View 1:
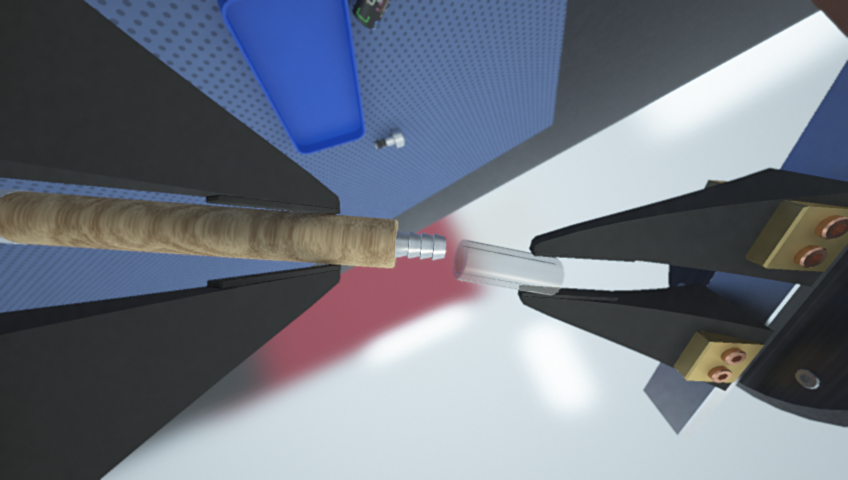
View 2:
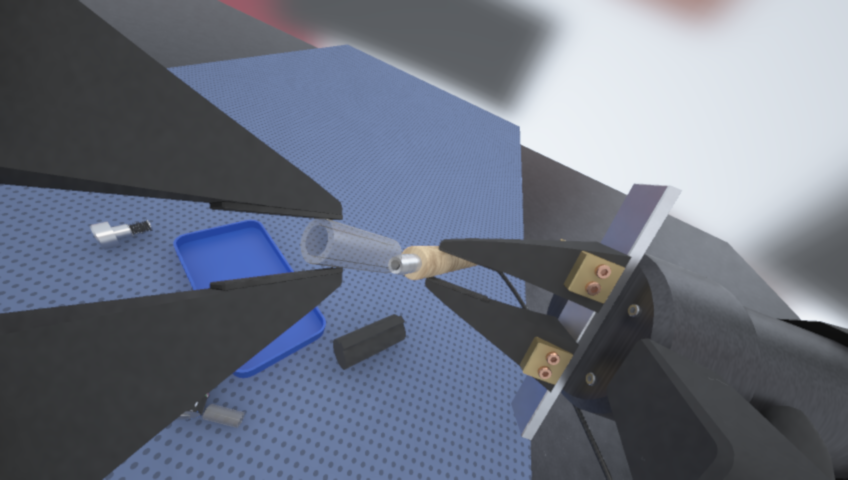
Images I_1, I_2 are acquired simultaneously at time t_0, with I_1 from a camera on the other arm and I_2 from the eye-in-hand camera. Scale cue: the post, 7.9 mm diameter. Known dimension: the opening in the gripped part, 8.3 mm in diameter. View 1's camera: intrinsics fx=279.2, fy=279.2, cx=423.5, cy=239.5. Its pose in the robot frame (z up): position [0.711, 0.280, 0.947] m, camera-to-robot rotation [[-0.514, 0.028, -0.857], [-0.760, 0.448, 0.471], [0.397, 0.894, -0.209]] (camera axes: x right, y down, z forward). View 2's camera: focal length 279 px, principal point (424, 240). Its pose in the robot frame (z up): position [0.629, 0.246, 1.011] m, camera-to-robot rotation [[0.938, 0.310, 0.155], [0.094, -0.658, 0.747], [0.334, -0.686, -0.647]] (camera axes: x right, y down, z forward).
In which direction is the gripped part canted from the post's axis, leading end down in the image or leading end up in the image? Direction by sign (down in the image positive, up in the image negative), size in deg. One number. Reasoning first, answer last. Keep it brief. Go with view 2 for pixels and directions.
Leading end at (388, 256)
30 mm back along its center line: (319, 241)
If it were straight, that would be at (322, 259)
The difference has a component of 19.1 px up in the image
At about 3.9 px/mm, that's 19.1 / 3.9 = 4.9 mm
Its back end leans asin(4.9 / 30) = 9° that way, so its leading end points down in the image
Final answer: +9

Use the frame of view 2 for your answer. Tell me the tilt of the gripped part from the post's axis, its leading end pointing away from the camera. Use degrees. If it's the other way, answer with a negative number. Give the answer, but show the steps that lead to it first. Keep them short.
Leading end at (388, 256)
30 mm back along its center line: (319, 241)
If it were straight, that would be at (322, 259)
The difference has a component of 3.8 px farther from the camera
At about 2.9 px/mm, that's 3.8 / 2.9 = 1.3 mm
Its back end leans asin(1.3 / 30) = 2° that way, so its leading end points closer to the camera
Final answer: -2
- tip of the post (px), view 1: (444, 247)
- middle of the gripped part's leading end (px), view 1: (459, 259)
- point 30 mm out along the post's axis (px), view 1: (543, 254)
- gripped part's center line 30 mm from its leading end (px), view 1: (548, 275)
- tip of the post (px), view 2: (395, 265)
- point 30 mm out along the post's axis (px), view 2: (336, 272)
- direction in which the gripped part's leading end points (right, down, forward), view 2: [0.48, 0.18, 0.86]
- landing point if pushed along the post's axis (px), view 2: (395, 255)
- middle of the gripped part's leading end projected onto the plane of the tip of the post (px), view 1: (442, 258)
